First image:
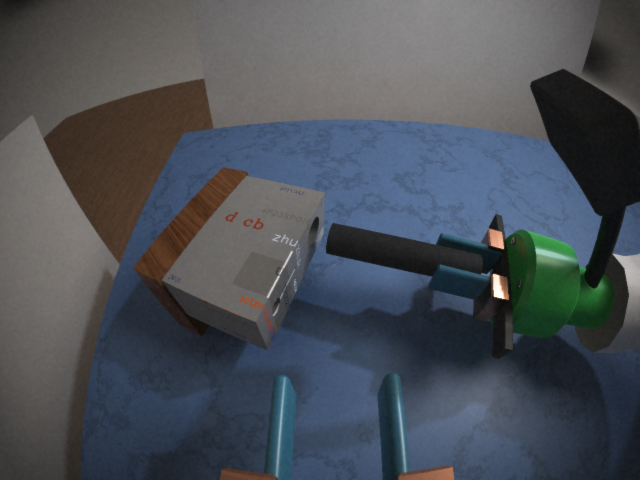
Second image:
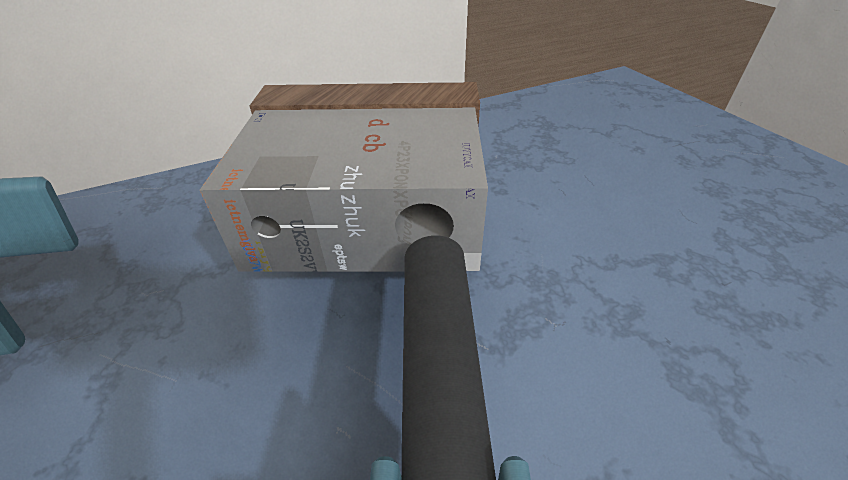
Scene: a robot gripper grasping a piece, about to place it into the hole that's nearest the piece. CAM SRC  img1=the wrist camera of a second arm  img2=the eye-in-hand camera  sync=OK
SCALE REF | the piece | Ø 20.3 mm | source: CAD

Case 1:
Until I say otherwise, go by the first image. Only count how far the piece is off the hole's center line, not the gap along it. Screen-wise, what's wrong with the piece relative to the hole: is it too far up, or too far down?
It's too far down on the screen.

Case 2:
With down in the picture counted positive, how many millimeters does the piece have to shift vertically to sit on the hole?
-0.9 mm

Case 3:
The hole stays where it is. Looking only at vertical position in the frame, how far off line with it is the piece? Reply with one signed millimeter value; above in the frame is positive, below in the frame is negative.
-0.9 mm

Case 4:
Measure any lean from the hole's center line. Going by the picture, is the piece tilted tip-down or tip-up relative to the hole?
tip-down

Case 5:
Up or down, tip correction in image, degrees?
Up 3°

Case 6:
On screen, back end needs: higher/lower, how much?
Lower, 3°

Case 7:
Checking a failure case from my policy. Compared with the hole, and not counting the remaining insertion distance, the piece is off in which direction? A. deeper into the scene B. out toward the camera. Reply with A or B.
A

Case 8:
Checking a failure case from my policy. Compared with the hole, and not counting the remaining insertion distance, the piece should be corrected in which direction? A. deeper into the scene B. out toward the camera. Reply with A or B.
B
